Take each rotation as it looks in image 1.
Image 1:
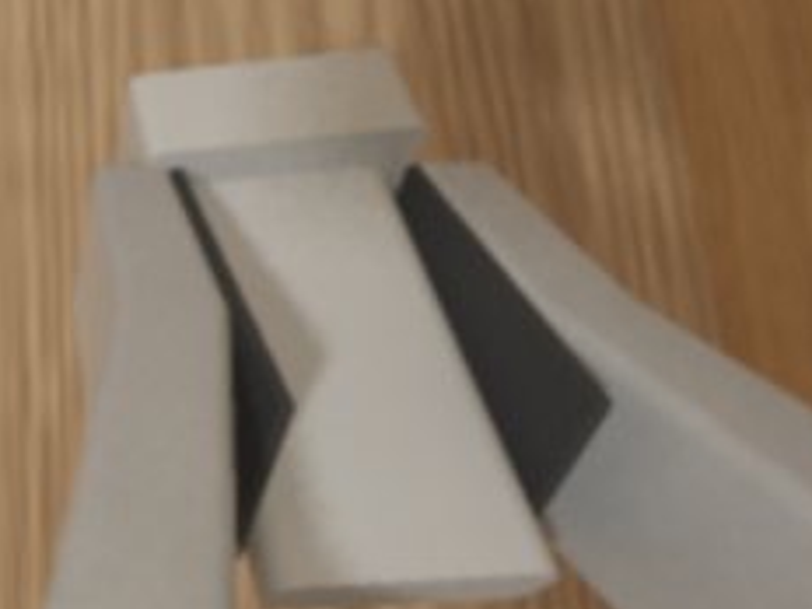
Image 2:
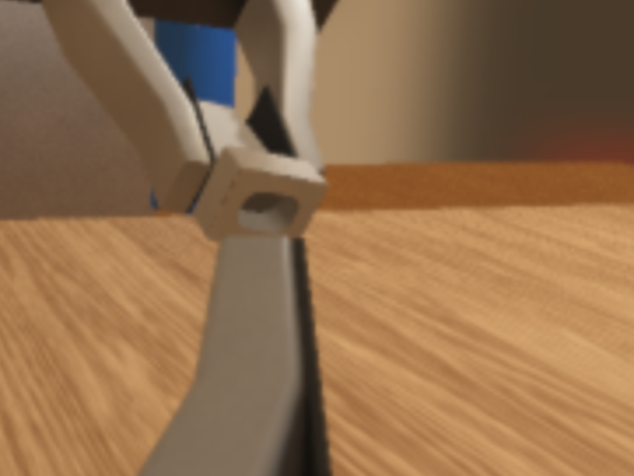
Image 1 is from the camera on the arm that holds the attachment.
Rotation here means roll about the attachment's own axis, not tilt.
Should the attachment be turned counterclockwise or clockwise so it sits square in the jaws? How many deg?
Clockwise, 7.7 degrees

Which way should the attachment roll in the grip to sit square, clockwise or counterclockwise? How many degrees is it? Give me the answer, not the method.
Clockwise, 7.7 degrees
